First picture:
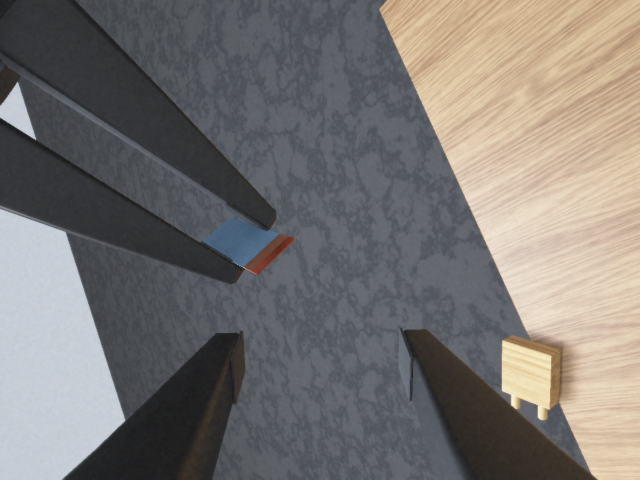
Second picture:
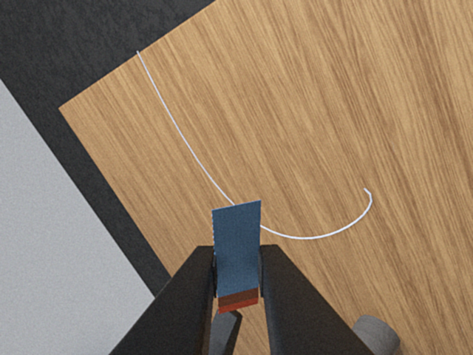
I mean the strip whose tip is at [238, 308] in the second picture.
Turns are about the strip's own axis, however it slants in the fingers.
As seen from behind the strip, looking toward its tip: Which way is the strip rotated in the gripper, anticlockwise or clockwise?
Anticlockwise
